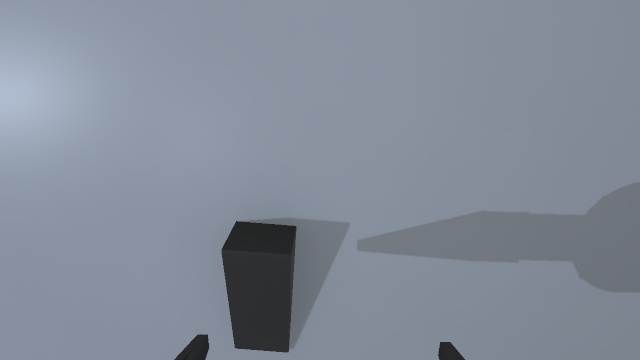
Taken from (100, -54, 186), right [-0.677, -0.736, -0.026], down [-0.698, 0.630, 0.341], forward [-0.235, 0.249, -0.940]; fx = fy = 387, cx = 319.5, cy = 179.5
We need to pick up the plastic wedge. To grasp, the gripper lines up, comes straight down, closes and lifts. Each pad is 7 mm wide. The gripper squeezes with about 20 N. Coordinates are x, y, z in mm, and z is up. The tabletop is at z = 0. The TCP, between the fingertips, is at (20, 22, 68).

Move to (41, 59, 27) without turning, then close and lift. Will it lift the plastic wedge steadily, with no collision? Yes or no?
No

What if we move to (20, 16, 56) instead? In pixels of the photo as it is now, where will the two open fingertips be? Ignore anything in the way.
(226, 311) and (444, 318)

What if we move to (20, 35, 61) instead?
(192, 345) and (409, 352)
